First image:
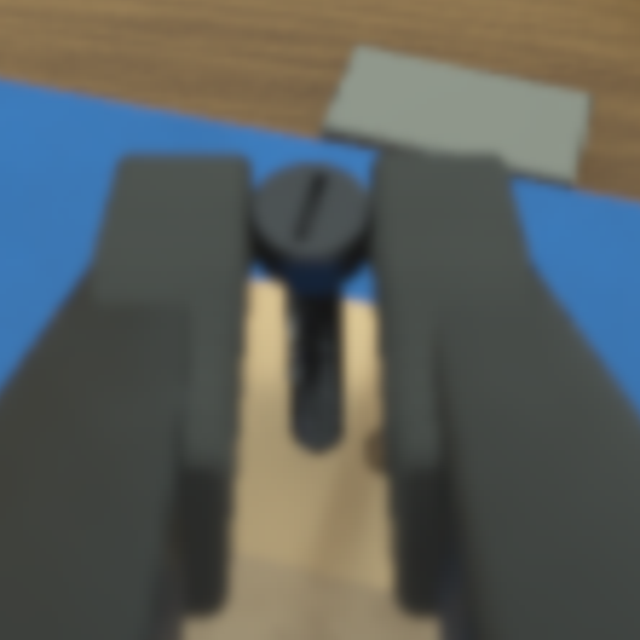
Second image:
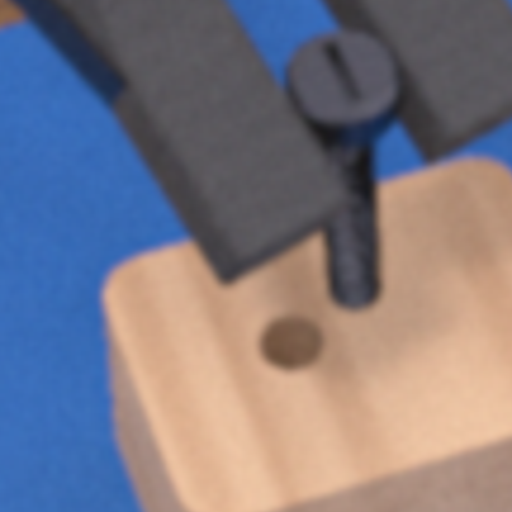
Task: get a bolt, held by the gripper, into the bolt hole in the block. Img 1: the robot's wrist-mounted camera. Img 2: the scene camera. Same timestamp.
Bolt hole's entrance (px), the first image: (394, 450)
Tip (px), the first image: (318, 429)
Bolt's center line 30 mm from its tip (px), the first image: (310, 207)
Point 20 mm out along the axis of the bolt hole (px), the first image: (400, 294)
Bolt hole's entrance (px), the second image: (291, 343)
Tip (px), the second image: (354, 290)
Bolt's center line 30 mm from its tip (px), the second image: (342, 72)
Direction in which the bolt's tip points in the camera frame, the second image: [0.08, 0.62, 0.78]
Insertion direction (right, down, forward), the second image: [0.05, 0.55, 0.83]
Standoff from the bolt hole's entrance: 2.7 mm
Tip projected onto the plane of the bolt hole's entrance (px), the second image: (354, 306)
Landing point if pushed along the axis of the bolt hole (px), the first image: (318, 449)
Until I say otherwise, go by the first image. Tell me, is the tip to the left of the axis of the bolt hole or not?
Yes
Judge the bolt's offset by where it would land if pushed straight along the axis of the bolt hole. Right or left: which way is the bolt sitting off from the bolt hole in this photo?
left
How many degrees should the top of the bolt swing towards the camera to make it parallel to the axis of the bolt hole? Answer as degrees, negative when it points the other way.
-5
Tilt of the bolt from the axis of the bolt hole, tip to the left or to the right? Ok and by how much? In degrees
Right, 1°
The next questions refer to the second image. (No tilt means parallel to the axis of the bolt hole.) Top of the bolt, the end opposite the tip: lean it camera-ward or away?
Camera-ward
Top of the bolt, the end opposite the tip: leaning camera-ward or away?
Away
